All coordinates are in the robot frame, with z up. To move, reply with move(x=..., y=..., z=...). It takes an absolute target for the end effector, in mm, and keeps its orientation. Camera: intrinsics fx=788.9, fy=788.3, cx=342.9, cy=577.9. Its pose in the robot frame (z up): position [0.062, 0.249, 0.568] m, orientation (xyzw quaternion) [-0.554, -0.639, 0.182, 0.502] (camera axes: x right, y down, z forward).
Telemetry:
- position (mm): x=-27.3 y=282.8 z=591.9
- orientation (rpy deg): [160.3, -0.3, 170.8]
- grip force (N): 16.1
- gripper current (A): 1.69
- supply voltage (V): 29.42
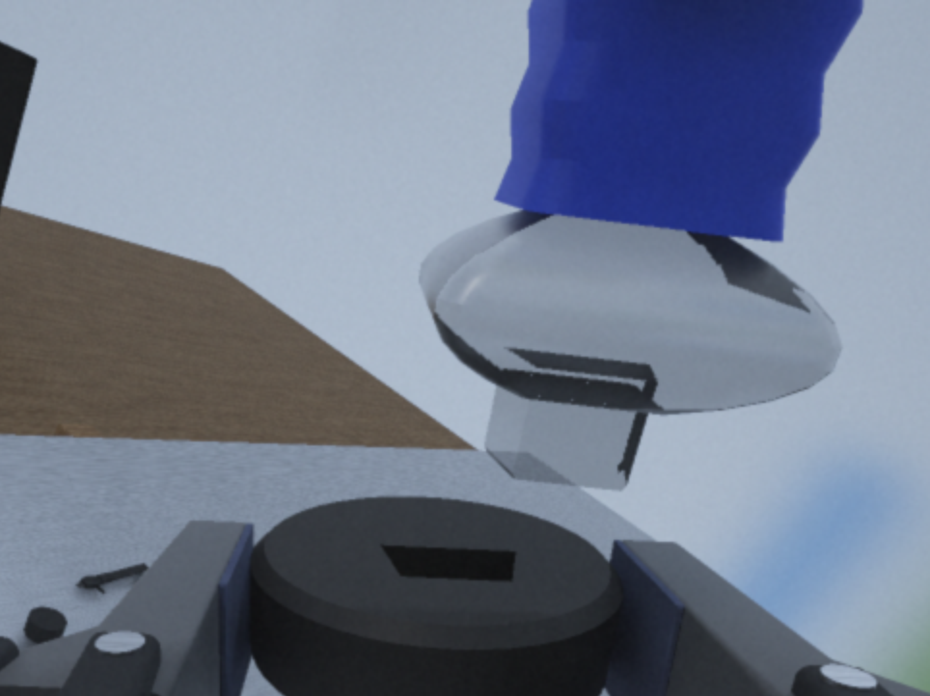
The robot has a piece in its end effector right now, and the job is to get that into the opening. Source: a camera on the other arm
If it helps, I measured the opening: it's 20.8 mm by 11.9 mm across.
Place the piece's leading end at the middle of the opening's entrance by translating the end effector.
move(x=-37.0, y=281.9, z=571.1)
